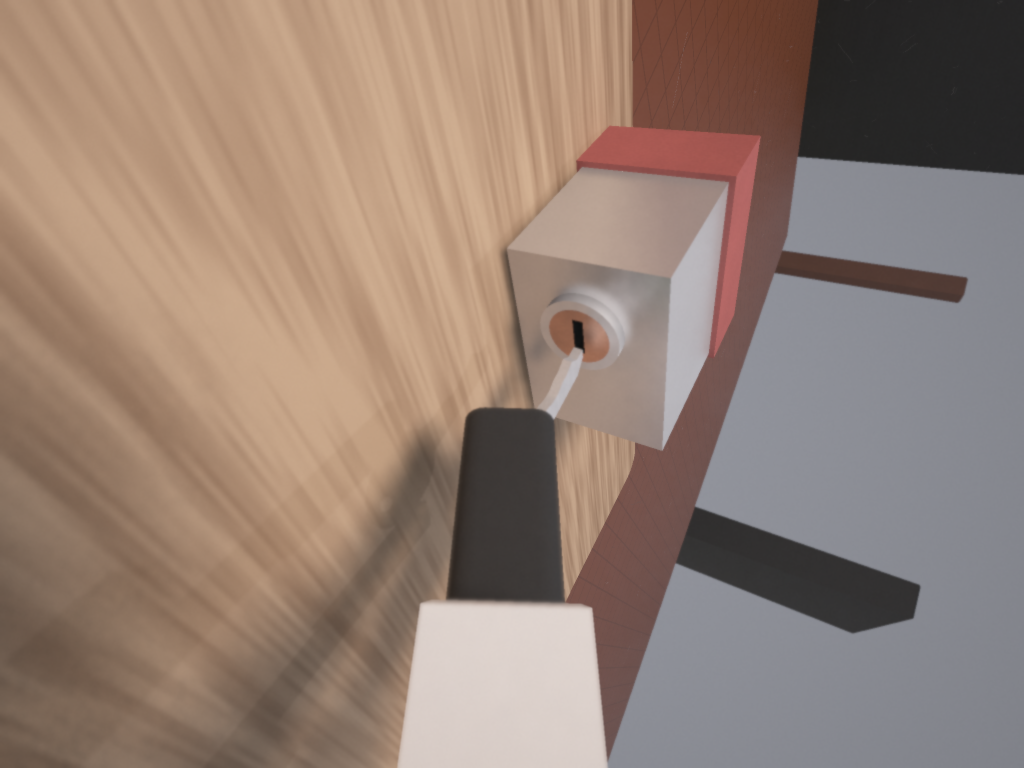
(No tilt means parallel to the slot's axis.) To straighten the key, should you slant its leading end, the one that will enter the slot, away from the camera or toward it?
away
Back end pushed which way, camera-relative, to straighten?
Toward the camera.
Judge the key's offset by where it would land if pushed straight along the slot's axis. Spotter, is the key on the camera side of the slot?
No
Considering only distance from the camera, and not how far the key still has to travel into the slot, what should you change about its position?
Move it closer to the camera
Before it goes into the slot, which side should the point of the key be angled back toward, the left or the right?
It should be angled back toward the right.
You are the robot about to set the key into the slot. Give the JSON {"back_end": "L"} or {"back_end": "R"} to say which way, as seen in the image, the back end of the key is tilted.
{"back_end": "R"}
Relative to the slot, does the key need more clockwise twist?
No.
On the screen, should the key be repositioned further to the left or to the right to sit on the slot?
It should be repositioned further to the left.
